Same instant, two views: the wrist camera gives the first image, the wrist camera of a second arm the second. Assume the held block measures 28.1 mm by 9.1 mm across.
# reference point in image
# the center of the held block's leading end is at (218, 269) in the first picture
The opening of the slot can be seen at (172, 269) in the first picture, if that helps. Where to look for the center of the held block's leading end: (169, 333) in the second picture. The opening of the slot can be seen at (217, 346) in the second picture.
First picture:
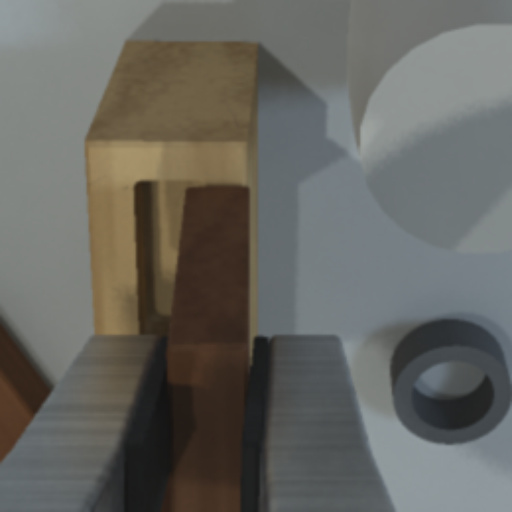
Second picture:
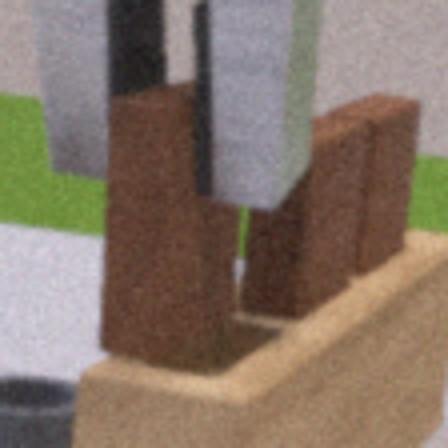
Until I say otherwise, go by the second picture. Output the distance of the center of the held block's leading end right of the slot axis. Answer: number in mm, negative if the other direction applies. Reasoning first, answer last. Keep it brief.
Leading end at (169, 333), slot at (217, 346)
Gap along the axis ≈ 0.8 mm
Pushed straight in, it lands at (169, 339)
Its miss has a component of 49.1 px left
Scale that way ≈ 7.47 px/mm
Offset = 49.1 / 7.47 = 6.6 mm
So: -6.6
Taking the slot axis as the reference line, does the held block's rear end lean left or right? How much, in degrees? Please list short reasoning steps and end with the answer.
Leading end at (169, 333)
30 mm back along its center line: (181, 116)
If it were straight, that would be at (191, 118)
The difference has a component of 10.1 px left
At about 7.63 px/mm, that's 10.1 / 7.63 = 1.3 mm
Its rear end leans asin(1.3 / 30) = 2° that way, so its leading end points right
So: 2 degrees left
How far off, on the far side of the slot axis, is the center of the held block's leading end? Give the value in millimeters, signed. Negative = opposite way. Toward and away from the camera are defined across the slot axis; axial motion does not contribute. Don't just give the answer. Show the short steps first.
The second picture: leading end at (169, 333), slot at (217, 346)
The first picture: leading end at (218, 269), slot at (172, 269)
Let g be the gap along the axis, d the offset away from the second picture's camera, and s the offset to the right in the second picture
s ≈ -6.6 mm
In the second picture it looks 1.2 mm out along the axis: 0.96 g + 0.27 d = 1.2
In the first picture it looks -1.1 mm out along the axis: 0.59 g + 0.7 d + 0.41 s = -1.1
Solving: g = 0.8 mm, d = 1.6 mm
So: +1.6
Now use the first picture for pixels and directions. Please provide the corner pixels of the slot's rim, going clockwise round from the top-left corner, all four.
(133, 179), (207, 180), (209, 354), (139, 354)
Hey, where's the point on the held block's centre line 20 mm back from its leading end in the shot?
(213, 367)
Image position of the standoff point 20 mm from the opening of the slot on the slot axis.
(153, 366)
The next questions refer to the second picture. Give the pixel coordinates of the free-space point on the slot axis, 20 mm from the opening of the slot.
(232, 204)
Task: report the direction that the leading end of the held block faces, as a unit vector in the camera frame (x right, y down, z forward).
[-0.09, 0.98, 0.17]
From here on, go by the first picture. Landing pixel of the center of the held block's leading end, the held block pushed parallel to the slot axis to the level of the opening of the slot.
(219, 266)
